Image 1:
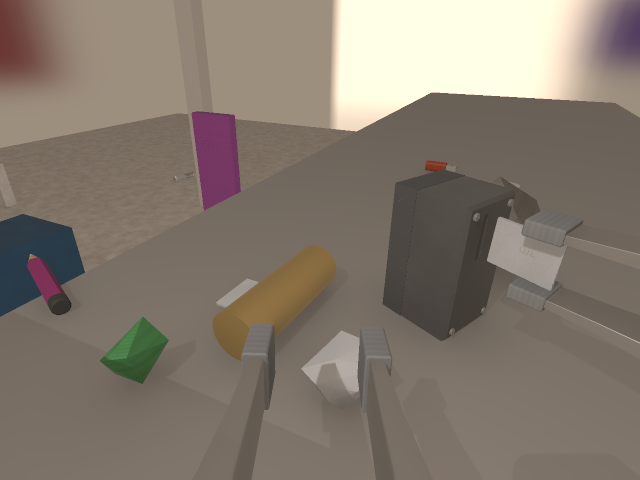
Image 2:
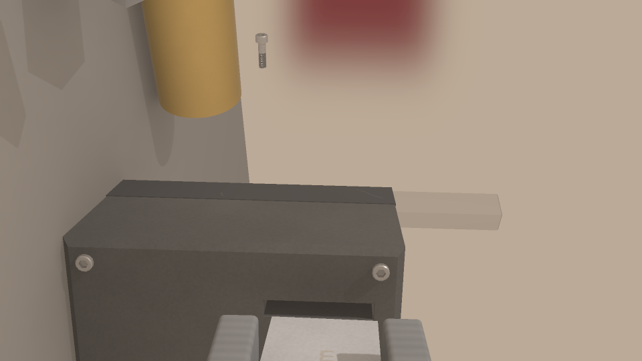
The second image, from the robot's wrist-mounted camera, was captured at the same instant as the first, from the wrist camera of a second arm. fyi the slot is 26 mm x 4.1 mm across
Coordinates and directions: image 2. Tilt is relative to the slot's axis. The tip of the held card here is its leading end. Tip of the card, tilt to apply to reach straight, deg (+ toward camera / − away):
2°
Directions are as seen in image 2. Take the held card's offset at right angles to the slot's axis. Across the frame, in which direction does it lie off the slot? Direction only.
right
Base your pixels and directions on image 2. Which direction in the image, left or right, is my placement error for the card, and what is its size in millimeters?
Right, 1.6 mm
